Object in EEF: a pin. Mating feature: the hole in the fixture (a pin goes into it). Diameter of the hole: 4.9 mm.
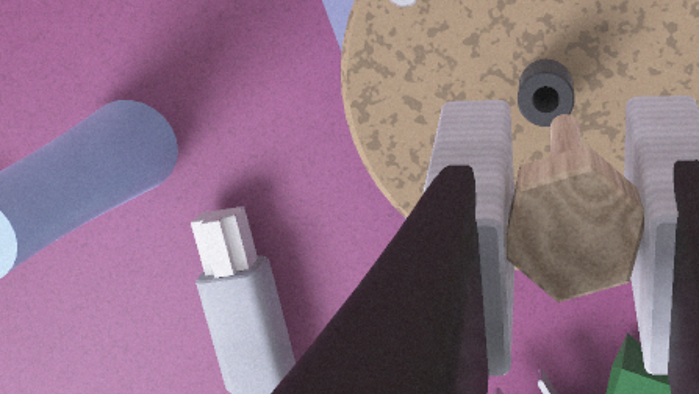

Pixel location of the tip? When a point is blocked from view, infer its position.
(564, 127)

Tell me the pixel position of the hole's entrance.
(545, 99)

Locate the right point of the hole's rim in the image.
(559, 99)

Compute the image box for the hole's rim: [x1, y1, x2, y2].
[532, 86, 559, 112]

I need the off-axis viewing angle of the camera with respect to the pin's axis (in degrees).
15 deg

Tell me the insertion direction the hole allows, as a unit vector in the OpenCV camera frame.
[0.04, -0.24, 0.97]

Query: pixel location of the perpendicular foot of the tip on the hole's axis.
(546, 133)

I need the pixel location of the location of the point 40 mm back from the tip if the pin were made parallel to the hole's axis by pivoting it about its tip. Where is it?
(573, 227)

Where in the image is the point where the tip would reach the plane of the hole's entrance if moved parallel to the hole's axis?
(561, 94)

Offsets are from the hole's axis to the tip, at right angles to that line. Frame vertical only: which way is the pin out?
Toward the top

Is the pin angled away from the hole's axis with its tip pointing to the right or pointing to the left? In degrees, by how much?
0 deg

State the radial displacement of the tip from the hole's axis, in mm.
3.0 mm
